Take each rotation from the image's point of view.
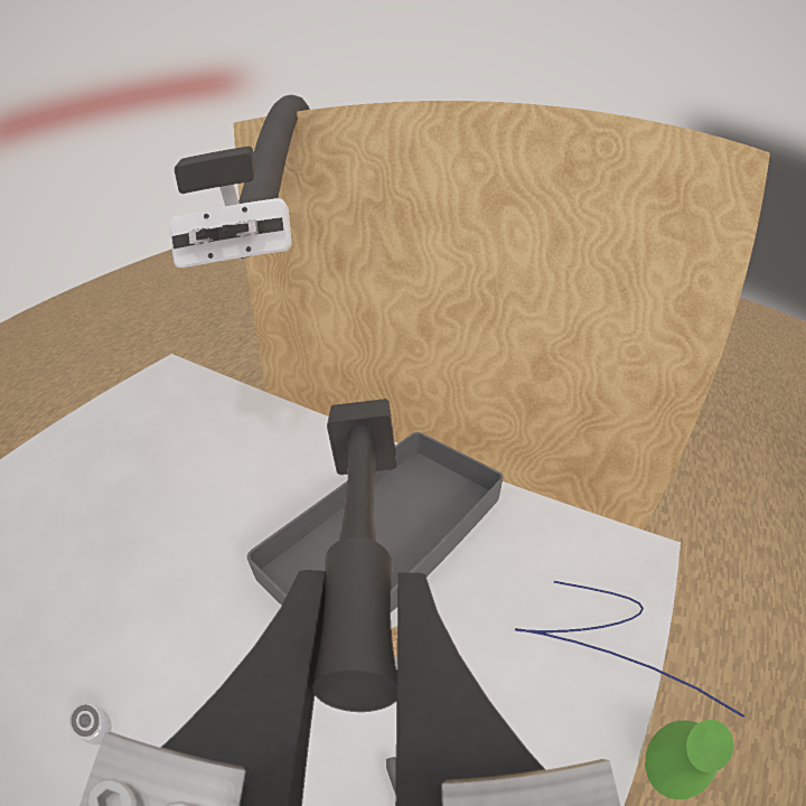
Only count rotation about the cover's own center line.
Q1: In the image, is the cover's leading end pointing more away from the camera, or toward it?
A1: Away
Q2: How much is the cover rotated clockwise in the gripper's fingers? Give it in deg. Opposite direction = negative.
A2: -6
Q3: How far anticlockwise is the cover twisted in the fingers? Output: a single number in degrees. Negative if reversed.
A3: 6
